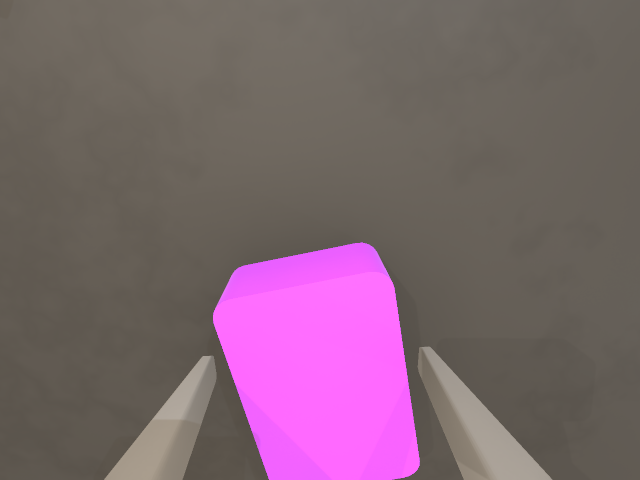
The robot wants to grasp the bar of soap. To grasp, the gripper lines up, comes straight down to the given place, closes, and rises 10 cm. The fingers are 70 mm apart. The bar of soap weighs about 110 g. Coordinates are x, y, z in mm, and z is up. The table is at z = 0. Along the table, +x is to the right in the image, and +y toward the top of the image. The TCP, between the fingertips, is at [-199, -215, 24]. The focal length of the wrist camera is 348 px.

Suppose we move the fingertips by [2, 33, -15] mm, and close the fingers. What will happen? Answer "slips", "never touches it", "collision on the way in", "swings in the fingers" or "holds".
slips

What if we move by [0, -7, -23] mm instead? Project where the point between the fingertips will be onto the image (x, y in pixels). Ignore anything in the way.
[316, 338]
